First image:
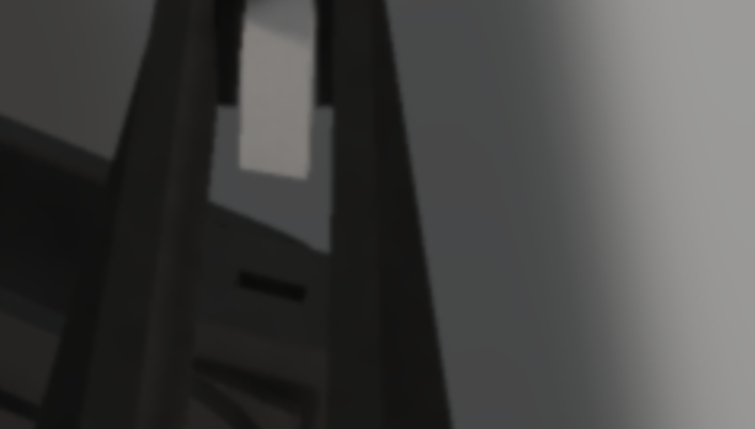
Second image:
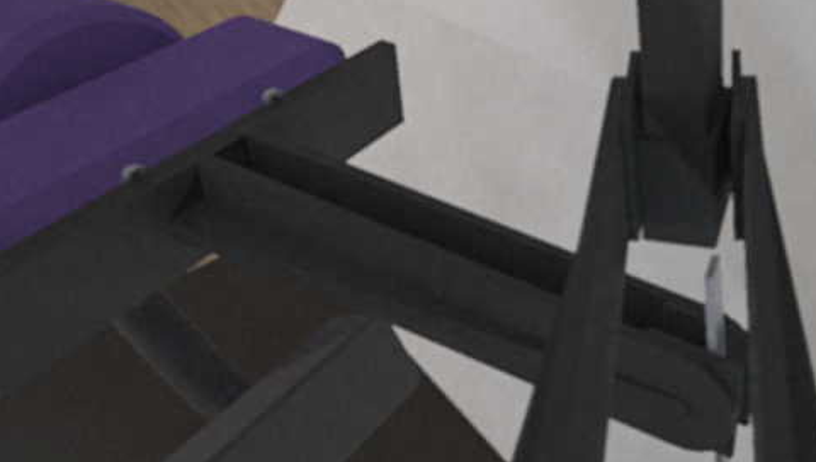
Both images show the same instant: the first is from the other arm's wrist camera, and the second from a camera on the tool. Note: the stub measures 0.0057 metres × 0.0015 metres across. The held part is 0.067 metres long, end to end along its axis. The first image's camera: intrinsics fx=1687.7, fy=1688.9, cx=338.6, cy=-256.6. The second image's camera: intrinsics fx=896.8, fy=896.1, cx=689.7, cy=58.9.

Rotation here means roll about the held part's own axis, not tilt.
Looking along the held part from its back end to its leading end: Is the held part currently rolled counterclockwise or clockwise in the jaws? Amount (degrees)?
Clockwise, 11 deg

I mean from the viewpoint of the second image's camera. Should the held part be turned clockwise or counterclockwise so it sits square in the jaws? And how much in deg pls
Counterclockwise, 11 deg
